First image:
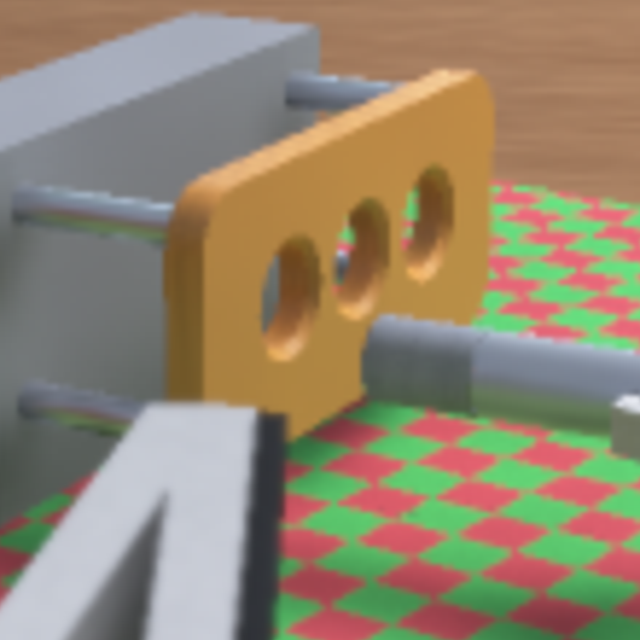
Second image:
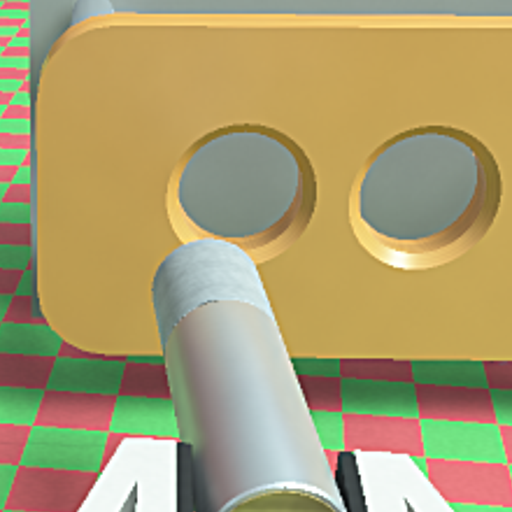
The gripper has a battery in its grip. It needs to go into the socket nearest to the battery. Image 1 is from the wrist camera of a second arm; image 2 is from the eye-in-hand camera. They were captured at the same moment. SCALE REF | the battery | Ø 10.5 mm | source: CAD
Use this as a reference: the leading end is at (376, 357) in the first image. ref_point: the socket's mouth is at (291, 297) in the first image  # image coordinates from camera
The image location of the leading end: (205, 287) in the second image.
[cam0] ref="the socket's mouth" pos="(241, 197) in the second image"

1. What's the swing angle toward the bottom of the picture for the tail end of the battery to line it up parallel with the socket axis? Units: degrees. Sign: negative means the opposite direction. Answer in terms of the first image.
0.9
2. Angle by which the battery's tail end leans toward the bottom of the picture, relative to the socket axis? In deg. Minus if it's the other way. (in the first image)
-0.9
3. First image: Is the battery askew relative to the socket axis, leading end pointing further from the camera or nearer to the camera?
nearer
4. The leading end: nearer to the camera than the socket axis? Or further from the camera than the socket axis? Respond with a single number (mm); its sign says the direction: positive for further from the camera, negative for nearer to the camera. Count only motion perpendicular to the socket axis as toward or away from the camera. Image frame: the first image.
-2.7
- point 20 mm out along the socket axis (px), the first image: (439, 322)
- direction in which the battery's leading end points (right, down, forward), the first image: [-0.88, -0.16, 0.45]
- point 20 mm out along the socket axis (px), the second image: (260, 274)
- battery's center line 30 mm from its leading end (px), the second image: (249, 445)
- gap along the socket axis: 13.9 mm
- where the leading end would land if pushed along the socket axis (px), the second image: (196, 234)
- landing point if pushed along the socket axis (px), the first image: (273, 340)
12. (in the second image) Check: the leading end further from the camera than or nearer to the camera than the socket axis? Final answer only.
further
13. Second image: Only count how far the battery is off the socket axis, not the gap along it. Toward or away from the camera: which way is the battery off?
Away from the camera
